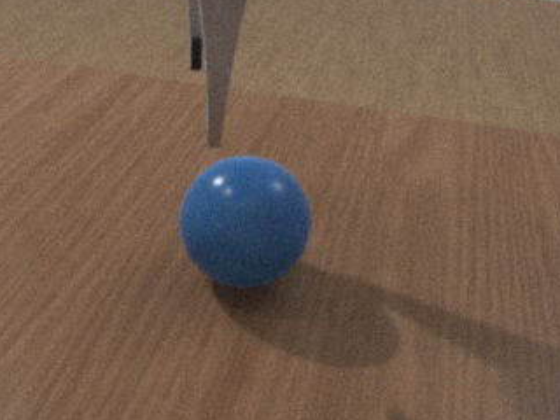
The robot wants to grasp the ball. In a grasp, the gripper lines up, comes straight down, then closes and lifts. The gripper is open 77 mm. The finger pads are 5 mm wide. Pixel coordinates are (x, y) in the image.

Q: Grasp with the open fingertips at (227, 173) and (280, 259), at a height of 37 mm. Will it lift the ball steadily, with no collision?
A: Yes.
